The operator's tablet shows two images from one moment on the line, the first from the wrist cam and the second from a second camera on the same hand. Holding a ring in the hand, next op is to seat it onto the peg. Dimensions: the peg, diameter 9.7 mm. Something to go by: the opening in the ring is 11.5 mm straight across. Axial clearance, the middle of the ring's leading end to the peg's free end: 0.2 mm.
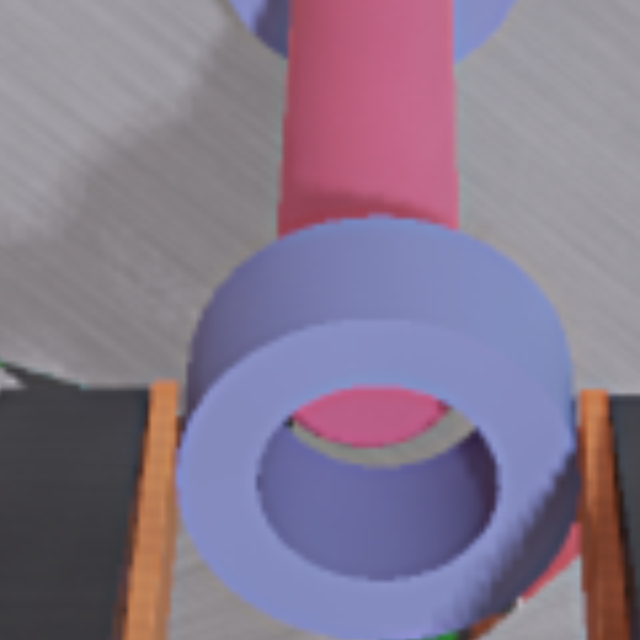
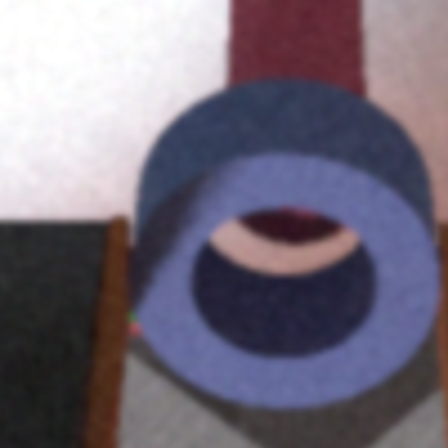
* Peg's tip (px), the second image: (295, 192)
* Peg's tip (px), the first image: (365, 380)
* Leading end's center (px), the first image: (379, 373)
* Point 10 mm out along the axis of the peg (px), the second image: (295, 293)
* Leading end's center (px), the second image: (284, 200)

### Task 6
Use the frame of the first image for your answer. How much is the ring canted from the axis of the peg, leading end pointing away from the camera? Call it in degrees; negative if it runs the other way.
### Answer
0

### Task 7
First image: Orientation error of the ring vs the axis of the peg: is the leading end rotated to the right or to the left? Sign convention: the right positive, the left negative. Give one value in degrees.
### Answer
0
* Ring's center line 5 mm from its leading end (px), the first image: (378, 438)

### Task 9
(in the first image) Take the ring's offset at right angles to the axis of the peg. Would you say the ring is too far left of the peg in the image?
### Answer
No
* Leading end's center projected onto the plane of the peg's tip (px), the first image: (379, 371)
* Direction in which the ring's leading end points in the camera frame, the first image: [0.03, -0.41, 0.91]
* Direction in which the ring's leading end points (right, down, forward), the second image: [0.02, -0.40, 0.92]
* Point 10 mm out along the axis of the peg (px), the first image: (363, 514)
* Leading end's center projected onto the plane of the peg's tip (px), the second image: (284, 198)
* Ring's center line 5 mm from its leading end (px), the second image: (284, 249)
